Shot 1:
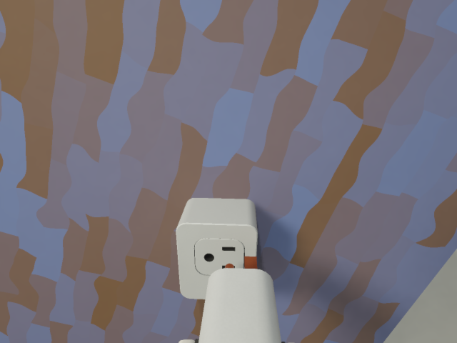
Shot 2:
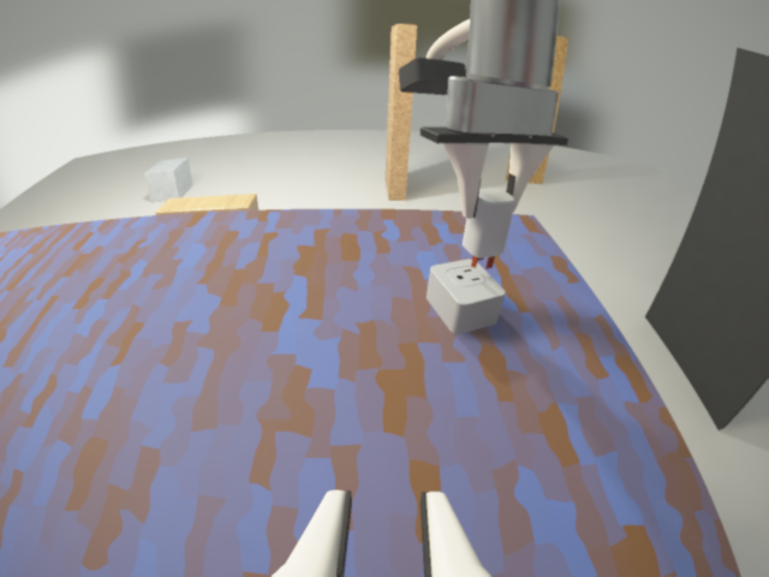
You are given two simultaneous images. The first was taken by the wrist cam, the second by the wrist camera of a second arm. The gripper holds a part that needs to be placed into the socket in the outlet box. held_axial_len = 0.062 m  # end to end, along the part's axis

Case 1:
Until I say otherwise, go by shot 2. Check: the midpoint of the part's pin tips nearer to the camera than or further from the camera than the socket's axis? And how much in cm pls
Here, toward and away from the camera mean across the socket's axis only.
0.82 cm further
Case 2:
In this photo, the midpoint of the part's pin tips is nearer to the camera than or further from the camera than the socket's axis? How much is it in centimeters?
0.82 cm further
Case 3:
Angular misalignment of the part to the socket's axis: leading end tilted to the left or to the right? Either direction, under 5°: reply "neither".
neither
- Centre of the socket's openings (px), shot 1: (219, 257)
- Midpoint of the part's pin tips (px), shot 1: (240, 266)
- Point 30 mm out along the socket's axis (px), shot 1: (214, 300)
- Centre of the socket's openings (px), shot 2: (466, 276)
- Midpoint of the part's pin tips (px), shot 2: (479, 265)
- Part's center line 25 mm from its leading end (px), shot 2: (485, 238)
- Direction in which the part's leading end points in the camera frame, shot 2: [-0.03, 0.80, 0.60]
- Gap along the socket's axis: 0.76 cm
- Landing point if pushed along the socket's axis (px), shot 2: (477, 273)
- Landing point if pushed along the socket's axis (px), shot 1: (240, 257)
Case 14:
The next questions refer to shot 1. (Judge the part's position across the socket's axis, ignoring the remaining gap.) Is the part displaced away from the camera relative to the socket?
No
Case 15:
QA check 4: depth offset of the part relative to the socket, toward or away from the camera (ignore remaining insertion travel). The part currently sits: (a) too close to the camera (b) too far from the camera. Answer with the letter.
a
